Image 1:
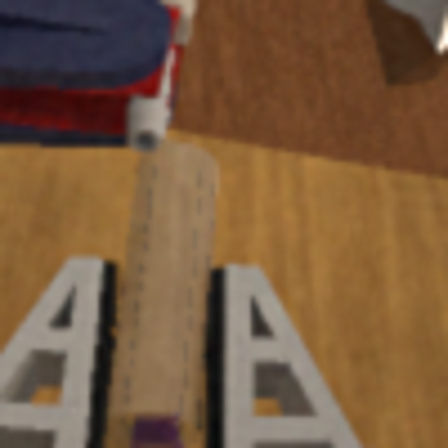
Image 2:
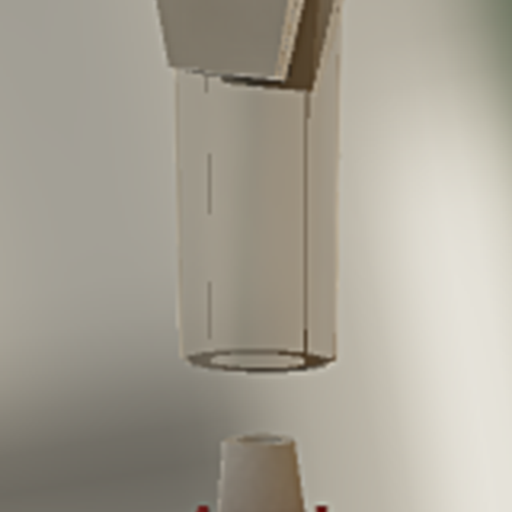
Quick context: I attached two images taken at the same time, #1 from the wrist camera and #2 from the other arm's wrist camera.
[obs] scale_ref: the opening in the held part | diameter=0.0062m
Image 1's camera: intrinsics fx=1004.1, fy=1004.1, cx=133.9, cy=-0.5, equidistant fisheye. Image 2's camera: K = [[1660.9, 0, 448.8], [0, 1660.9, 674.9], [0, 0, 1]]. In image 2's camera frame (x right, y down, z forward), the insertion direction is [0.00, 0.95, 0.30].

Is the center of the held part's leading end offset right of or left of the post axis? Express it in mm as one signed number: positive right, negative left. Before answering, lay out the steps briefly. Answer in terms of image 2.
Leading end at [258, 360], post at [259, 440]
Gap along the axis ≈ 4.4 mm
Pushed straight on, it lands at [260, 428]
Its miss has a component of 2.0 px right
Scale that way ≈ 15.68 px/mm
Offset = 2.0 / 15.68 = 0.1 mm
Final answer: +0.1

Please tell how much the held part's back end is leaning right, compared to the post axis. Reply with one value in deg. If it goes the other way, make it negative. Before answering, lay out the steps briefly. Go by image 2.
Leading end at [258, 360]
10 mm back along its center line: [258, 199]
If it were straight, that would be at [254, 199]
The difference has a component of 4.2 px right
At about 16.04 px/mm, that's 4.2 / 16.04 = 0.3 mm
Its back end leans asin(0.3 / 10) = 2° that way, so its leading end points left
Final answer: +2

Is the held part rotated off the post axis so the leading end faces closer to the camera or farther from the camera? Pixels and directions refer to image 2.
Farther

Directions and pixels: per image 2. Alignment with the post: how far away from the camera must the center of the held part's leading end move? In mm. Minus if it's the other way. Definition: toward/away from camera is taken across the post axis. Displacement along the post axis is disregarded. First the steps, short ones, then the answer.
Image 2: leading end at [258, 360], post at [259, 440]
Image 1: leading end at [177, 166], post at [145, 141]
Let g be the gap along the axis, d the offset away from image 2's camera, and s the offset to the right in image 2
s ≈ 0.1 mm
In image 2 it looks 5.1 mm out along the axis: 0.99 g + 0.16 d = 5.1
In image 1 it looks 4.3 mm across the axis (right is positive): 0.98 d + 0.19 s = 4.3
Solving: g = 4.4 mm, d = 4.4 mm
Final answer: -4.4
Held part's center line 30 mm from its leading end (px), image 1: [157, 375]
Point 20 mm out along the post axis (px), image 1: [135, 265]
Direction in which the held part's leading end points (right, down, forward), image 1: [0.10, -0.65, 0.75]
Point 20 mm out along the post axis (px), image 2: [249, 103]
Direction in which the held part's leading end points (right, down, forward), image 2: [-0.03, 0.94, 0.33]
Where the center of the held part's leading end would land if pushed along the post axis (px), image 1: [179, 141]

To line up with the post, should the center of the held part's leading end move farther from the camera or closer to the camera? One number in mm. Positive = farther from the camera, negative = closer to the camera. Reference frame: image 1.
+0.6
